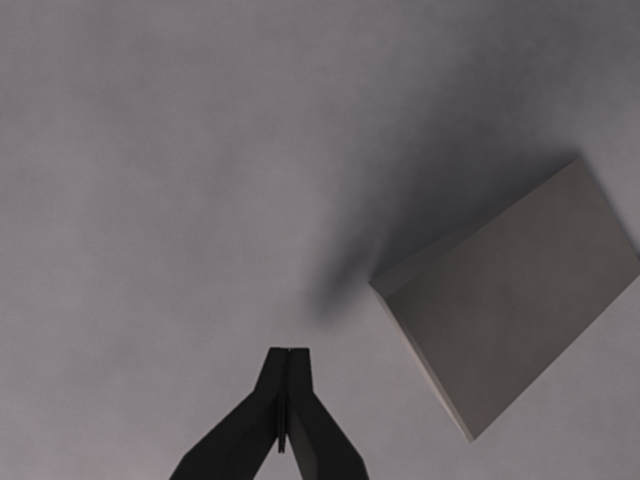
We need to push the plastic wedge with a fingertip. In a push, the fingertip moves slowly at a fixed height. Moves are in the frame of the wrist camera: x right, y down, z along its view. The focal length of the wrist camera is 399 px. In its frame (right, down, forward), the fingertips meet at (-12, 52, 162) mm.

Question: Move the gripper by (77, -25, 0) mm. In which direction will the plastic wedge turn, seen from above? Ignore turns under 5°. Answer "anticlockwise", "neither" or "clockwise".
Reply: neither
